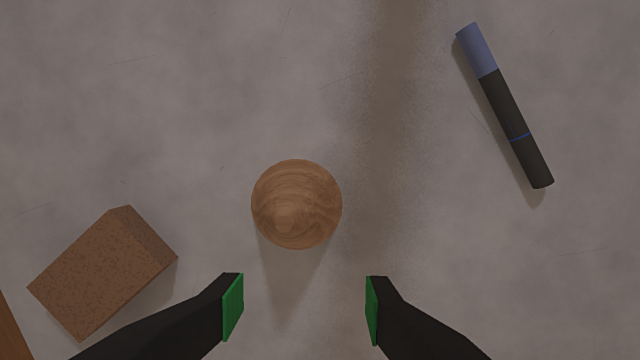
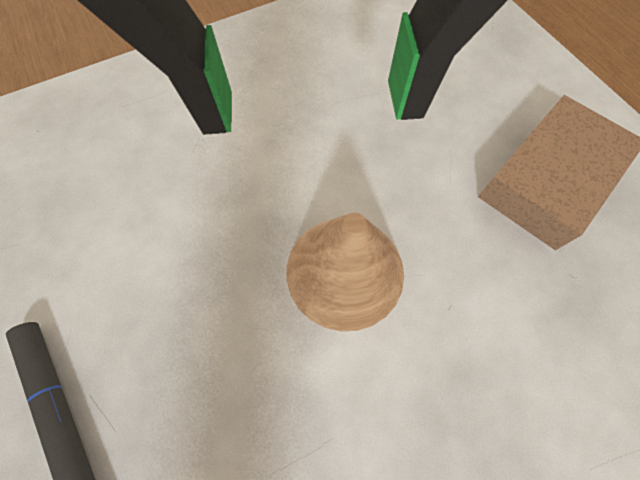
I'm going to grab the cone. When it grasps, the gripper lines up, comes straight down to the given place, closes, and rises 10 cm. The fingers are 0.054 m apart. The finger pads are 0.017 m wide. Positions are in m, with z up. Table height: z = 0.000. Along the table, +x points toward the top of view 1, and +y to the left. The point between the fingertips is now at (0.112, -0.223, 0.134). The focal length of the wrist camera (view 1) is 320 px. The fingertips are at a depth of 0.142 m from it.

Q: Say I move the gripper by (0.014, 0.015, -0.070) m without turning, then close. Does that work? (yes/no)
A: yes

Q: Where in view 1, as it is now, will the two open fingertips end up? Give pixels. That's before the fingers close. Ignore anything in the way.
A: (249, 225) and (331, 227)
